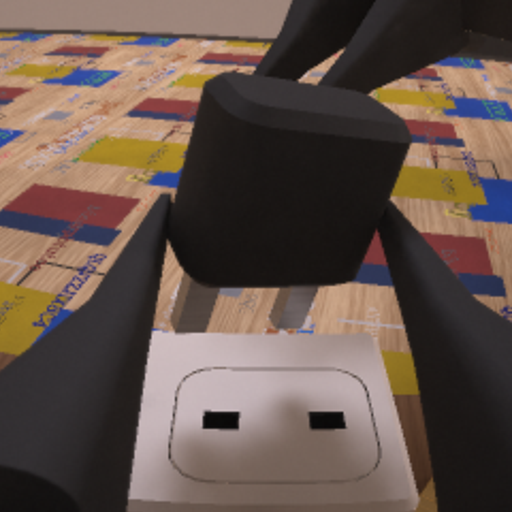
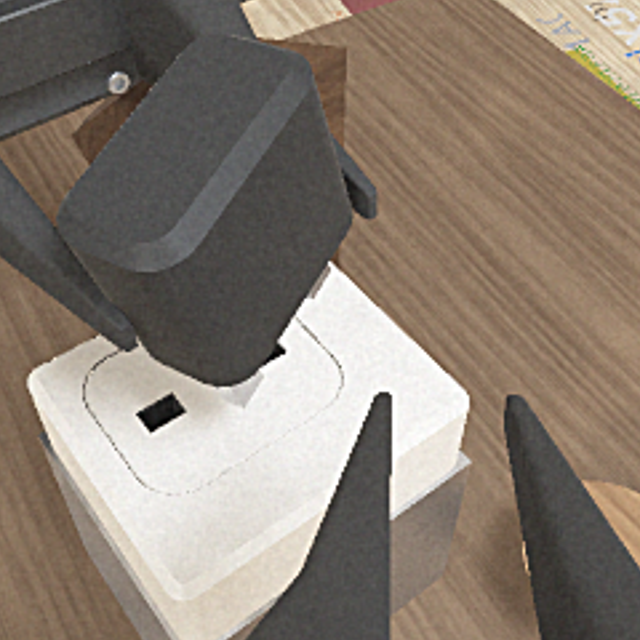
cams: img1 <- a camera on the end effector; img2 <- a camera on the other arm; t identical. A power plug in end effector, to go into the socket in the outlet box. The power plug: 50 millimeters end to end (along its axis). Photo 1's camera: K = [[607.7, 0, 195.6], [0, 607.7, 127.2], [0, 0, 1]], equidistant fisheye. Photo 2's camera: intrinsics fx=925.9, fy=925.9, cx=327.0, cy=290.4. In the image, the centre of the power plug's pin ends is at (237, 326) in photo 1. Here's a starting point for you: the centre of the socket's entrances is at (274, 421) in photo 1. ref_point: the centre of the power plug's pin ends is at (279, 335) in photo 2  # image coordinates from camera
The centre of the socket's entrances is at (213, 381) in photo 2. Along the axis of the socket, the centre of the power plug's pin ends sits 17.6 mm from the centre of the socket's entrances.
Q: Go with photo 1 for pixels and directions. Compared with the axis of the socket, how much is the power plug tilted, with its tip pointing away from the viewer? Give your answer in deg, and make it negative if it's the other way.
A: 0
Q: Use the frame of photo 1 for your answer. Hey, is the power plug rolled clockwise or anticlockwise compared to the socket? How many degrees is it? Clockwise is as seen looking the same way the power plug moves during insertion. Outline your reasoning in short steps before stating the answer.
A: Across its tip, its midline runs from (171, 328) to (297, 323)
Matched to the socket, that would run from (169, 311) to (303, 340)
So it's rolled about 22° anticlockwise
=> Anticlockwise, 22°
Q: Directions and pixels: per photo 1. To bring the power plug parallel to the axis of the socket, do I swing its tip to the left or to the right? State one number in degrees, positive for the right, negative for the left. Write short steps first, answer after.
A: Tip at (237, 326)
50 mm back along its center line: (315, 98)
If it were straight, that would be at (242, 87)
The difference has a component of 73.7 px to the right
At about 5.92 px/mm, that's 73.7 / 5.92 = 12.4 mm
Its back end leans asin(12.4 / 50) = 14° that way, so its tip points to the left
=> 14
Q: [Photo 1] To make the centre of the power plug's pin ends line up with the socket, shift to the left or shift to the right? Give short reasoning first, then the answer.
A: Tip at (237, 326), socket at (274, 421)
Gap along the axis ≈ 17.6 mm
Pushed straight in, it lands at (235, 388)
Its miss has a component of 41.1 px to the left
Scale that way ≈ 4.7 px/mm
Offset = 41.1 / 4.7 = 8.7 mm
=> Right
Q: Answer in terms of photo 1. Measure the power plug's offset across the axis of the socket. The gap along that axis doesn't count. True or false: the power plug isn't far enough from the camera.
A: False
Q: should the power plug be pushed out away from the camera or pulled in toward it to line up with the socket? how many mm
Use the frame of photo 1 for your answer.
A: pulled in toward the camera, 9.6 mm
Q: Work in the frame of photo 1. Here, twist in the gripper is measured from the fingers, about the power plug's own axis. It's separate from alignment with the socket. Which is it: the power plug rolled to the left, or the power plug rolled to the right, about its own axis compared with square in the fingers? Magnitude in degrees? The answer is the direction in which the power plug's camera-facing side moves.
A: Right, 22°
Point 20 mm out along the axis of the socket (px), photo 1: (281, 349)
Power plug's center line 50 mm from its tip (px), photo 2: (181, 132)
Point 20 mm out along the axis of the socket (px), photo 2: (203, 311)
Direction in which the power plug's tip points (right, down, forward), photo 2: [0.20, 0.53, 0.82]
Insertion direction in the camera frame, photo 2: [-0.01, 0.66, 0.76]
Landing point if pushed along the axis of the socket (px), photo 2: (282, 395)
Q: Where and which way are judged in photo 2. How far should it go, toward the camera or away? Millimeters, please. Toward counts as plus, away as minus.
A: -4.6 mm
